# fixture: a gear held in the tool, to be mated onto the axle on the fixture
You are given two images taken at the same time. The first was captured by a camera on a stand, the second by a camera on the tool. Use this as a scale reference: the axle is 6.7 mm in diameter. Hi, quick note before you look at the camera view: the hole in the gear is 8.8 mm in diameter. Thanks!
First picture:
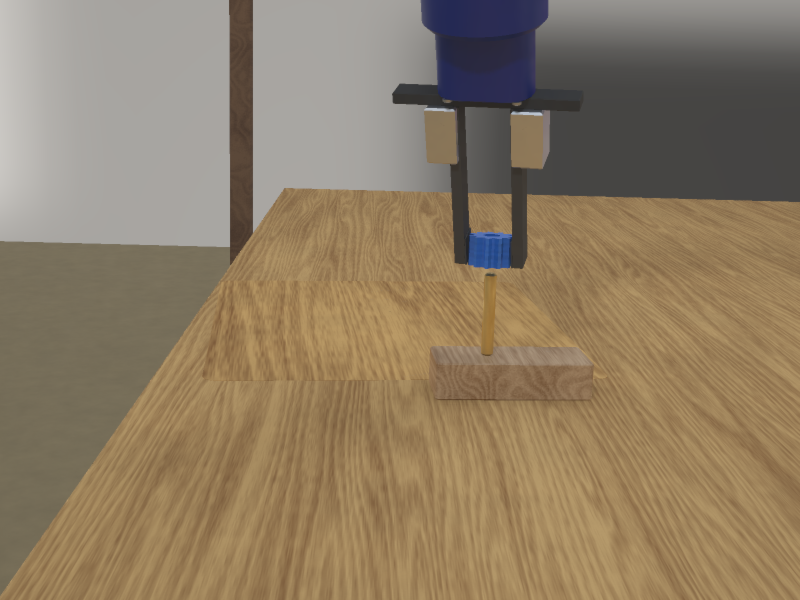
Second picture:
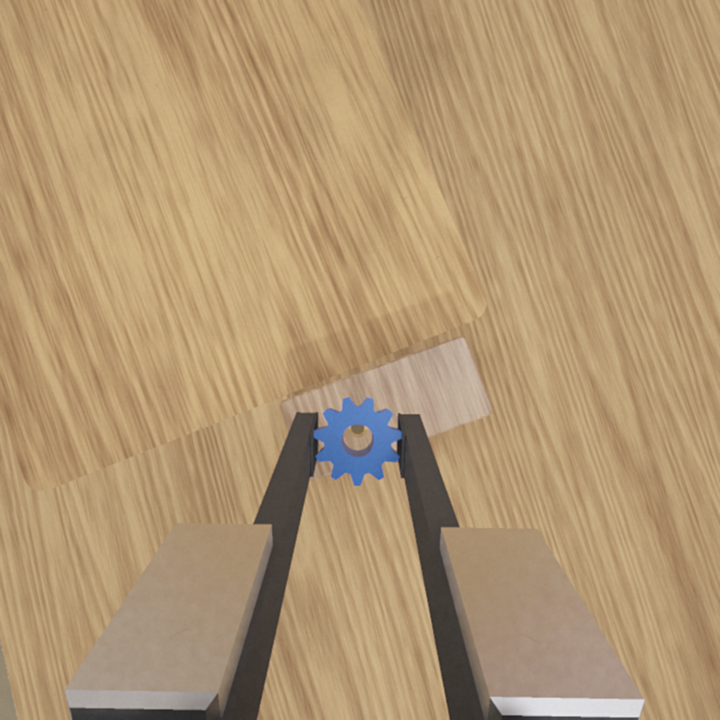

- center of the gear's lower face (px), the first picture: (490, 264)
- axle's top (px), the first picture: (490, 272)
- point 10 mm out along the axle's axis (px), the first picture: (491, 254)
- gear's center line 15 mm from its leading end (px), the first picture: (491, 237)
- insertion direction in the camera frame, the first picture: [-0.03, 0.98, 0.22]
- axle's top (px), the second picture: (357, 427)
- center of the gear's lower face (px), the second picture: (357, 435)
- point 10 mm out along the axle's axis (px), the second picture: (357, 429)
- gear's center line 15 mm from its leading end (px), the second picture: (357, 440)
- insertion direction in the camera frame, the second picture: [0.00, 0.08, 1.00]
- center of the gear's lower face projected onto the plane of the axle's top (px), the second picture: (357, 434)
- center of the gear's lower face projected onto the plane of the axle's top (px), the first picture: (490, 273)

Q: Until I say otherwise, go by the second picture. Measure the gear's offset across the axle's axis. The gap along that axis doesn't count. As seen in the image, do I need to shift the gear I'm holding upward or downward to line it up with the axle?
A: upward

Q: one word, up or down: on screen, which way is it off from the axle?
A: down
